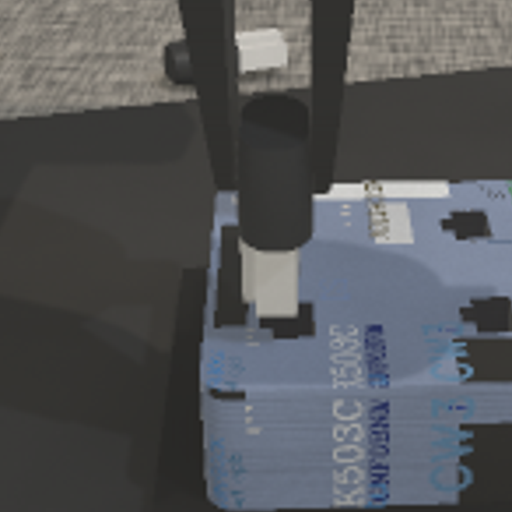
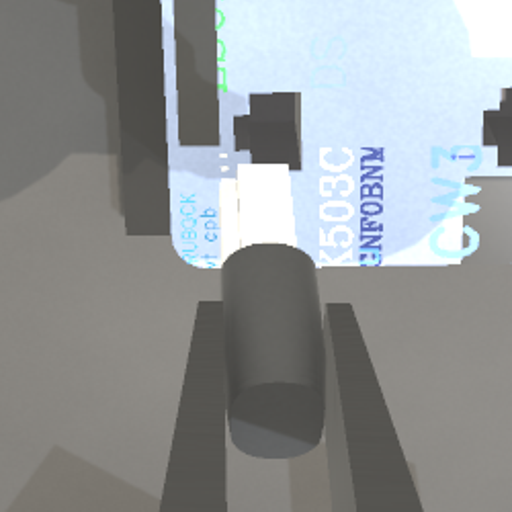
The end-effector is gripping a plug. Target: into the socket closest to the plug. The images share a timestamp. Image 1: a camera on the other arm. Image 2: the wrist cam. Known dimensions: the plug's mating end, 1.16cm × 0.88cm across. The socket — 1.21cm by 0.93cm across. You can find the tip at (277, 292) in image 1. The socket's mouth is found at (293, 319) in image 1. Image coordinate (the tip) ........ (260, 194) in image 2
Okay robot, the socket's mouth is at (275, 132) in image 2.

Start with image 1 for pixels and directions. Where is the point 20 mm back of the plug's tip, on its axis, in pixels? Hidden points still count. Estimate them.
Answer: (275, 196)
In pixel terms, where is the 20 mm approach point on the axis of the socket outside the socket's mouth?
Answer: (290, 212)
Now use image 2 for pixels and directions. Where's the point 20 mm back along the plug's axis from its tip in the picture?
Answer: (269, 316)
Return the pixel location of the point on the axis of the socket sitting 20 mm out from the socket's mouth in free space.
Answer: (283, 209)
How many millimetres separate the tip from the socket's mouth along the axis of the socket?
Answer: 8 mm
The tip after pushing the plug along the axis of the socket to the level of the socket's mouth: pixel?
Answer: (258, 164)
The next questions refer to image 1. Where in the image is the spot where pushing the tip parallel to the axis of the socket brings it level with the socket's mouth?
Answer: (279, 335)
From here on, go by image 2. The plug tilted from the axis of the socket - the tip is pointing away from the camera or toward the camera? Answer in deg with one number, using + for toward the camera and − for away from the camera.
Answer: 15
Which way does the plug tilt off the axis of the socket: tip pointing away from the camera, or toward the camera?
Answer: Toward
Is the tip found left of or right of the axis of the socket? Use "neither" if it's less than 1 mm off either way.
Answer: Left
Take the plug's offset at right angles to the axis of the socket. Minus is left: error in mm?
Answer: -3 mm
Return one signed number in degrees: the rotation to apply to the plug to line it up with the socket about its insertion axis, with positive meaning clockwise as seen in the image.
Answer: -2
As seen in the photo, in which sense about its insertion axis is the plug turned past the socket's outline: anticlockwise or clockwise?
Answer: clockwise
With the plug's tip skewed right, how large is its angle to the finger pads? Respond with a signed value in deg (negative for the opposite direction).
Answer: -1
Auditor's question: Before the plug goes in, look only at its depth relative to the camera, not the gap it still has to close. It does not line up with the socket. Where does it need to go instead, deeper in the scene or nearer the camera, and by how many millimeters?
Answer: Nearer the camera, 5 mm
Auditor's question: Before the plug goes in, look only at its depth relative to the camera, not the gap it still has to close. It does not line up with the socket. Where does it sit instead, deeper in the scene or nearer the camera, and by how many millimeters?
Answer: Deeper in the scene, 5 mm
